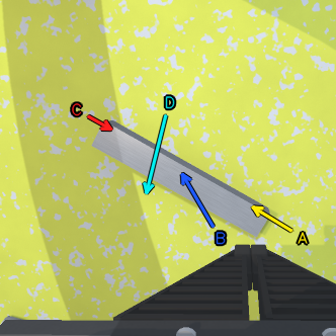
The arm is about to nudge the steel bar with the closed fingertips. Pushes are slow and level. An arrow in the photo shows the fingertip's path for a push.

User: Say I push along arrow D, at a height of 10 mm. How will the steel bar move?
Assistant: It slides, and turns counterclockwise by about 30° (seen from above).
